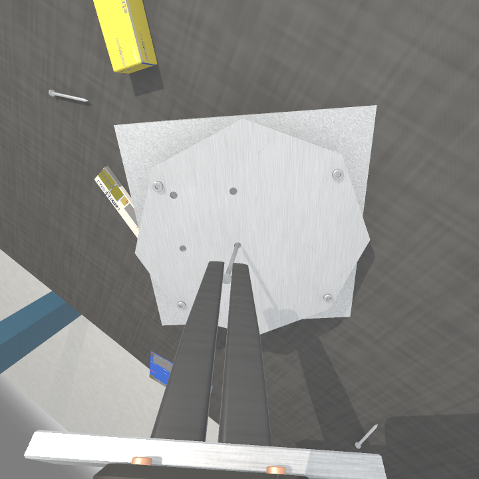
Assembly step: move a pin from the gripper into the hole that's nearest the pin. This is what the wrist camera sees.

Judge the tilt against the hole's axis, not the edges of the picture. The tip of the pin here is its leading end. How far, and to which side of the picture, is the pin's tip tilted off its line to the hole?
7° to the right
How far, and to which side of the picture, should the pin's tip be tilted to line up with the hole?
7° to the left
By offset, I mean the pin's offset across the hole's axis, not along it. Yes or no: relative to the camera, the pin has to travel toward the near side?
No
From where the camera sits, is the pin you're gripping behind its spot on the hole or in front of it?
In front
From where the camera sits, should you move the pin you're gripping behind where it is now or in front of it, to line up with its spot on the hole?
Behind
